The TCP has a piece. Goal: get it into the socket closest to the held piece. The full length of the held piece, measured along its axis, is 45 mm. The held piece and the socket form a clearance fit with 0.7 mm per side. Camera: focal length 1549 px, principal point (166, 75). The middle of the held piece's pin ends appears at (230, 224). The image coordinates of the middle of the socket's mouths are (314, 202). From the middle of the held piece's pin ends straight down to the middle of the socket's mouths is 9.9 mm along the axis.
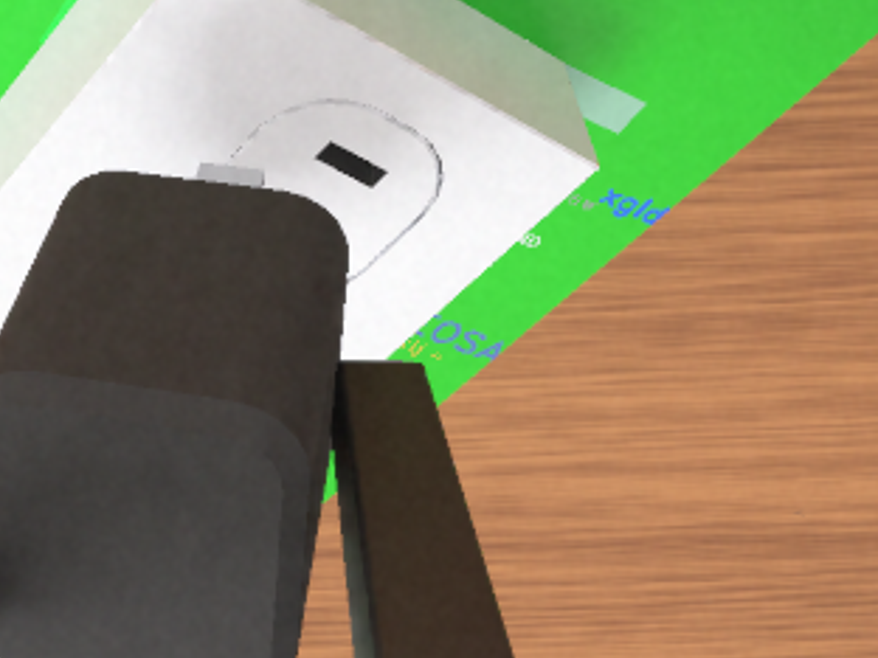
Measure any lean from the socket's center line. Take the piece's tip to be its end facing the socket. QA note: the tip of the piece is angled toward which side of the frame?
Right
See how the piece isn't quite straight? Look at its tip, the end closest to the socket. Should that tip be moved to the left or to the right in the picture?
Left
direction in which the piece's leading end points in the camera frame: [0.20, -0.48, 0.86]
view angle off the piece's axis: 36°
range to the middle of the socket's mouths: 16.6 cm
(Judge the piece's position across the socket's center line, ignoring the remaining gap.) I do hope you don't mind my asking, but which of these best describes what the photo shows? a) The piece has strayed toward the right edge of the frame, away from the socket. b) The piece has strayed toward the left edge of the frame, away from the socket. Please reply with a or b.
b
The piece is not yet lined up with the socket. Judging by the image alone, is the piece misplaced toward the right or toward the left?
Toward the left
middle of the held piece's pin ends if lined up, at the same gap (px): (322, 268)
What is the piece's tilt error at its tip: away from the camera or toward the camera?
The tip is off by 10° away from the camera.
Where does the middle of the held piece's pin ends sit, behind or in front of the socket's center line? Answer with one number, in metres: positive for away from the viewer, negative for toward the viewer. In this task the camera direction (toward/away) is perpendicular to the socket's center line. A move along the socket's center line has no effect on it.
-0.0072
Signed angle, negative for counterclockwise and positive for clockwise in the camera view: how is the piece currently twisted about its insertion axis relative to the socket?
-34°
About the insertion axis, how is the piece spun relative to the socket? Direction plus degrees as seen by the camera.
CCW 34°
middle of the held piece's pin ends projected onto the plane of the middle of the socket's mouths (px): (226, 159)
